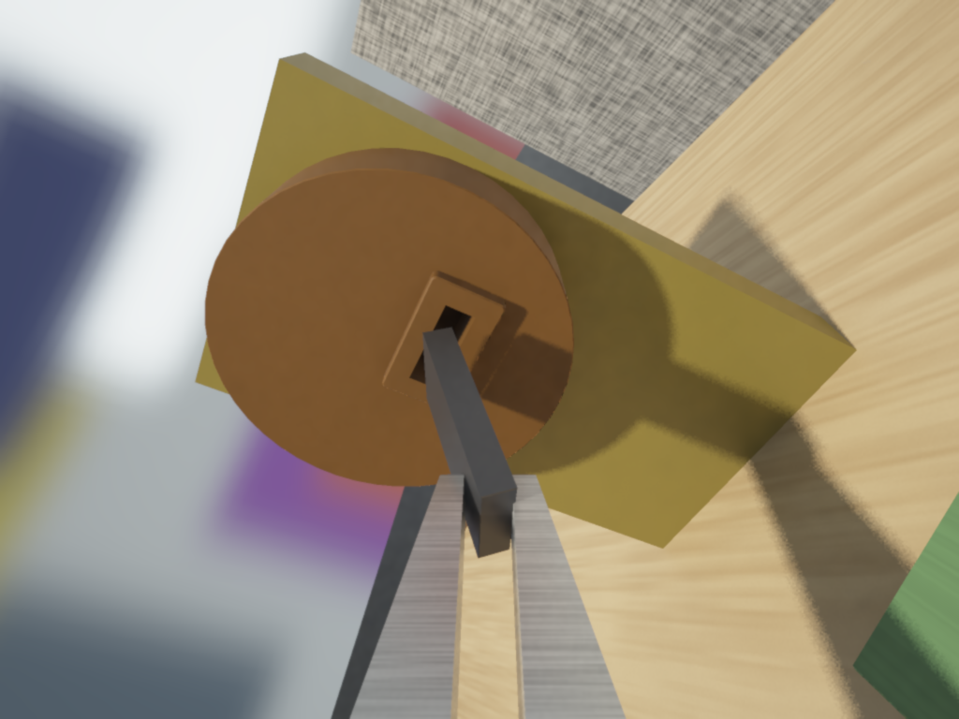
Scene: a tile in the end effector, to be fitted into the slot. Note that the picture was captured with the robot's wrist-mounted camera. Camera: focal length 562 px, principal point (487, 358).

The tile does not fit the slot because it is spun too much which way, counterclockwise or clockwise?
counterclockwise

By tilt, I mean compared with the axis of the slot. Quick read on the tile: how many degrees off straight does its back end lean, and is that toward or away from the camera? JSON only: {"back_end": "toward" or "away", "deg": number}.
{"back_end": "away", "deg": 10}

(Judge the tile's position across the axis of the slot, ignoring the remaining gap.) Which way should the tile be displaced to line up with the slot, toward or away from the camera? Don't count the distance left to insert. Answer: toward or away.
toward

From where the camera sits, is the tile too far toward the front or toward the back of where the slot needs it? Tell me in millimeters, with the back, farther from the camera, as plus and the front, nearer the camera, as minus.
+0.9 mm

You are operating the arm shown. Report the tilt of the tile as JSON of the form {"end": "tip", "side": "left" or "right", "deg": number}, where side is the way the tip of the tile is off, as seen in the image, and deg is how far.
{"end": "tip", "side": "left", "deg": 19}

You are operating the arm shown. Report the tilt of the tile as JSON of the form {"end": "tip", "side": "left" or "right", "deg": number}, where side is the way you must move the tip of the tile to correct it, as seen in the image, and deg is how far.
{"end": "tip", "side": "right", "deg": 19}

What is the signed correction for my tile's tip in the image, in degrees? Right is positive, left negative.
19°
